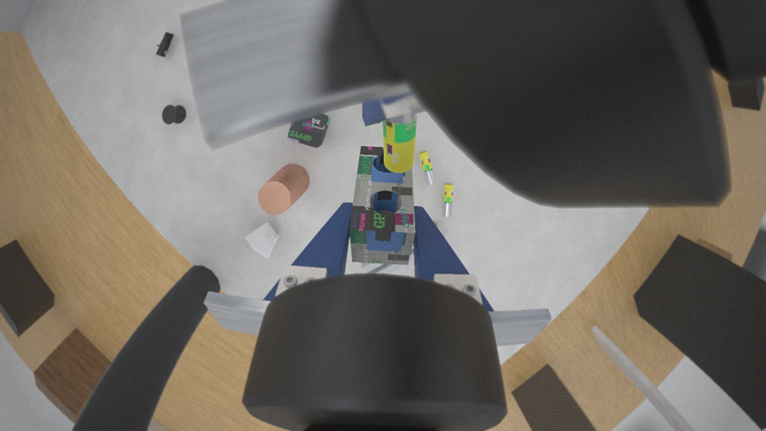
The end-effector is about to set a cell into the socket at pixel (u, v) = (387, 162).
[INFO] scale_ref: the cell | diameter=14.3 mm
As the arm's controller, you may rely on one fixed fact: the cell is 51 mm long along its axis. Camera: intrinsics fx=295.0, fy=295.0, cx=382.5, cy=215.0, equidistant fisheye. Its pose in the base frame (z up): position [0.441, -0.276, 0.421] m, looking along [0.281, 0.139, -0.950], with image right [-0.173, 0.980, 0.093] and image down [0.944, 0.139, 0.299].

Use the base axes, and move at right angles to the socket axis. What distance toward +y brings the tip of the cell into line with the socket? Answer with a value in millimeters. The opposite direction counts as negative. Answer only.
-5.1

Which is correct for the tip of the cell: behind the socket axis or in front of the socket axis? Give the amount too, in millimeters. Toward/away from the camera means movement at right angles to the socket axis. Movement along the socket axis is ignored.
10.5 mm in front

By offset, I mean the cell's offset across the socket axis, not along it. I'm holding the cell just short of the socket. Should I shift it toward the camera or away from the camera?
I should shift it away from the camera.

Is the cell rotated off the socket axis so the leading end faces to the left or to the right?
right

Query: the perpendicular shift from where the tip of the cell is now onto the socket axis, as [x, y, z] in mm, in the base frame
[-5.3, -5.1, -9.4]

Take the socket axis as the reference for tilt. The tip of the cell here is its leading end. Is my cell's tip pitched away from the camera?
Yes.

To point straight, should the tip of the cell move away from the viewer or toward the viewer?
toward

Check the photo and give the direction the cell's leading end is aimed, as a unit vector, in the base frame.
[0.77, 0.22, -0.60]

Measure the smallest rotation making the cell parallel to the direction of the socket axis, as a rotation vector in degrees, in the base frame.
[-2, -4, -4]
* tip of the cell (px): (398, 162)
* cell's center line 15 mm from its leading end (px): (399, 138)
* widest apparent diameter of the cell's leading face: 30 px
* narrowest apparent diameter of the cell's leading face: 21 px
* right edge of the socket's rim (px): (401, 163)
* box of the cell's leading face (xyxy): [384, 152, 413, 173]
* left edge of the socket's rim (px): (373, 161)
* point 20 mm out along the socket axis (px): (389, 131)
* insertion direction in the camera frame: [-0.04, 0.64, 0.77]
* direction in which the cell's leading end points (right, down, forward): [0.03, 0.57, 0.82]
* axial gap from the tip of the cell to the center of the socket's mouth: 9.2 mm
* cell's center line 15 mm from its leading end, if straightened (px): (401, 137)
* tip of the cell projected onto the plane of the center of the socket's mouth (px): (397, 176)
